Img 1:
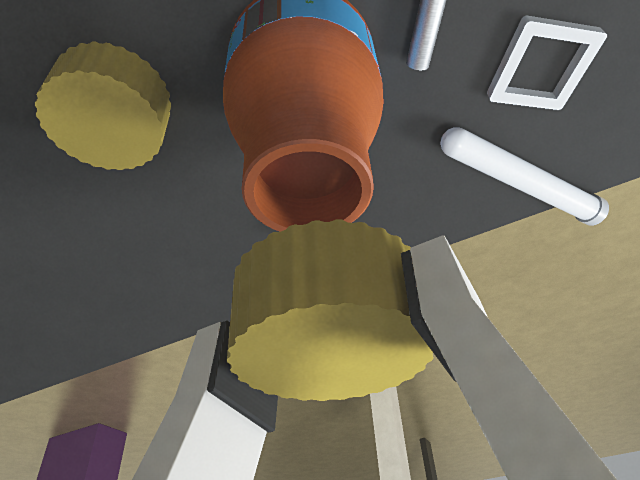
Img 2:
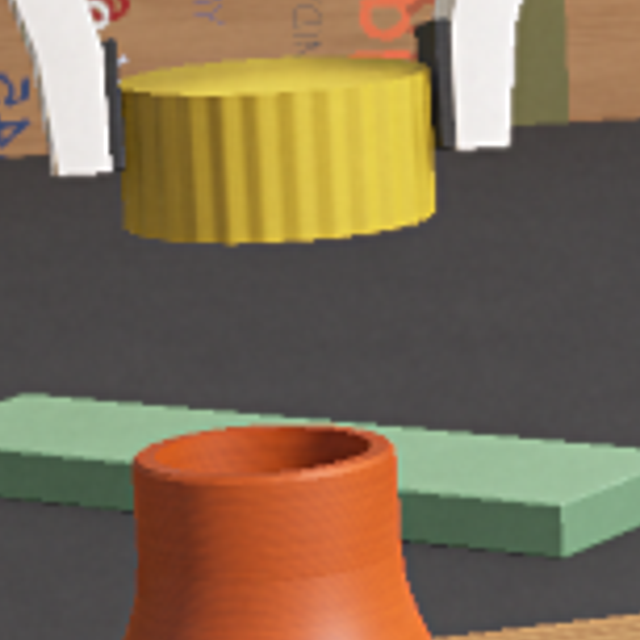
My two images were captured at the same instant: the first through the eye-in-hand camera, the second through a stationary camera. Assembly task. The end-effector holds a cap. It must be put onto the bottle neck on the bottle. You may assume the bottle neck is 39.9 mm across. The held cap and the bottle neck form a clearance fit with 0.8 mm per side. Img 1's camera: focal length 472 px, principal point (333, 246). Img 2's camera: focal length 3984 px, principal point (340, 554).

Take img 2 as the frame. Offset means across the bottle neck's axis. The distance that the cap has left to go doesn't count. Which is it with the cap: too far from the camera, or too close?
Too far from the camera, 0.6 mm.
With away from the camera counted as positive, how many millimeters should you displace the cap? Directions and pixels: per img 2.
-0.6 mm
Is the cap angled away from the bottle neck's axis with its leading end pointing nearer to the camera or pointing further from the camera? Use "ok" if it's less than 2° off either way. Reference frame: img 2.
ok
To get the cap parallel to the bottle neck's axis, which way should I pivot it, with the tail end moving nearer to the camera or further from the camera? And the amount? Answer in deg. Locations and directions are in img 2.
0°
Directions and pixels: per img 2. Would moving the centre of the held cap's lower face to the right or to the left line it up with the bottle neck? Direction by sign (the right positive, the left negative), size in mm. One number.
-4.4
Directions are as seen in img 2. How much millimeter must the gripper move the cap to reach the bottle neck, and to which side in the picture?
4.4 mm to the left
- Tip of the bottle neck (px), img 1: (308, 194)
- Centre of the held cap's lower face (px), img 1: (327, 282)
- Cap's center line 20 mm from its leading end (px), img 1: (332, 354)
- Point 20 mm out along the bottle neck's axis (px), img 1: (310, 244)
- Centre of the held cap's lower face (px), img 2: (279, 218)
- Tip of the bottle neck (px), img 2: (263, 449)
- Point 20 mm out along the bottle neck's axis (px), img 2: (255, 318)
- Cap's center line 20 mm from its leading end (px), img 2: (272, 83)
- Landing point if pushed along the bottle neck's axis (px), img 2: (292, 447)
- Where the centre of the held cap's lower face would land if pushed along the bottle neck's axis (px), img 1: (320, 187)
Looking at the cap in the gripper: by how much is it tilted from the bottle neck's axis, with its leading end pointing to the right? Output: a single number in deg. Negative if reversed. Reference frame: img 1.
0
